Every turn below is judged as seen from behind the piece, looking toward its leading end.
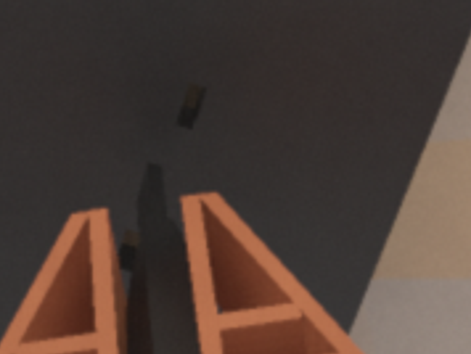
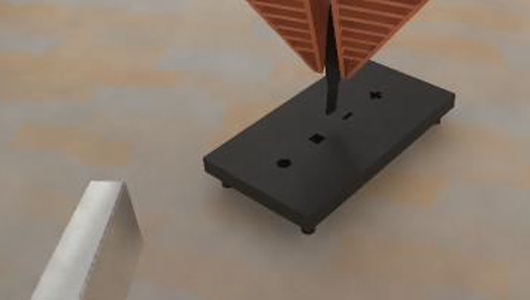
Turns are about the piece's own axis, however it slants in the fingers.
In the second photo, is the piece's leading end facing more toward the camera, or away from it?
away
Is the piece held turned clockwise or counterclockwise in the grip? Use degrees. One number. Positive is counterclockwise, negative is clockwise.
-23
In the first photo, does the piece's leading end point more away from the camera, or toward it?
away
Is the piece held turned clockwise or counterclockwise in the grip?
clockwise
